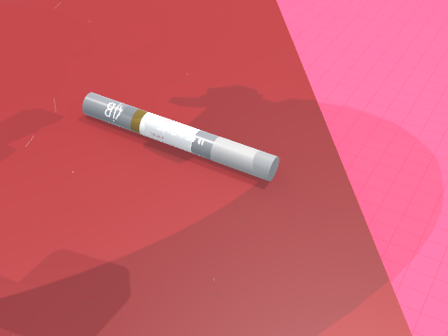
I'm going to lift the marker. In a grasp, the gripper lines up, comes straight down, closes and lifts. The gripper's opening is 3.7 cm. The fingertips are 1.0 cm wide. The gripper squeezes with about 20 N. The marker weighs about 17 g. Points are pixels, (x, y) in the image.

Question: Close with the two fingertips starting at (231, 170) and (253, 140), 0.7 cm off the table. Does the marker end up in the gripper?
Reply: Yes.
